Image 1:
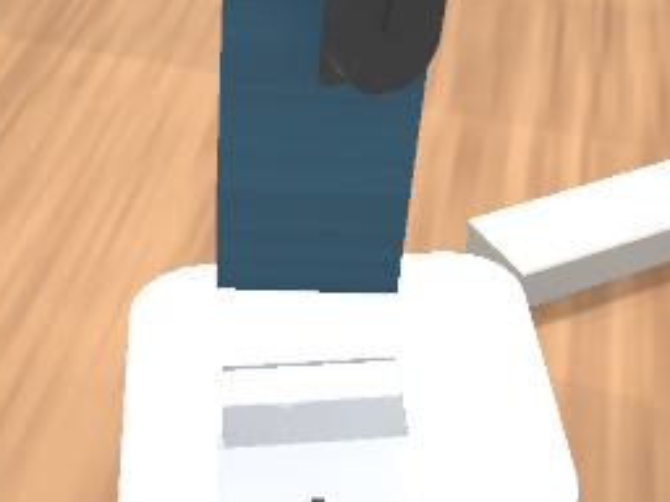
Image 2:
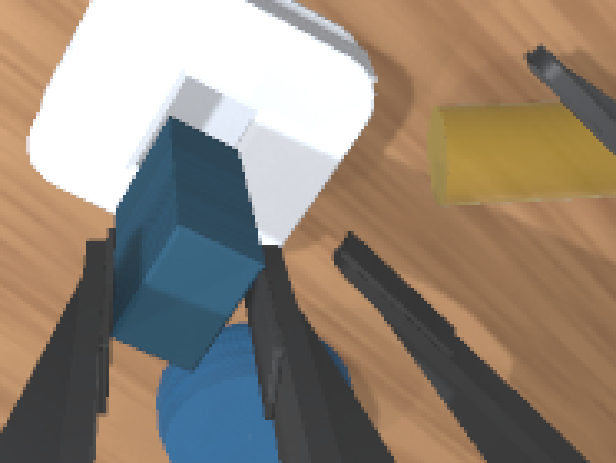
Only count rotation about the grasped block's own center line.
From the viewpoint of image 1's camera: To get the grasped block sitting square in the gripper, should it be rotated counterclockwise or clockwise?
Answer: counterclockwise

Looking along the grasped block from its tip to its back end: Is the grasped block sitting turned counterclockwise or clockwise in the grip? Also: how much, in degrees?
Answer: counterclockwise, 26 deg

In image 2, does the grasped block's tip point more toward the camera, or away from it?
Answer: away

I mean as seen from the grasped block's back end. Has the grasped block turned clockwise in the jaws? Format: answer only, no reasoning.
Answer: yes
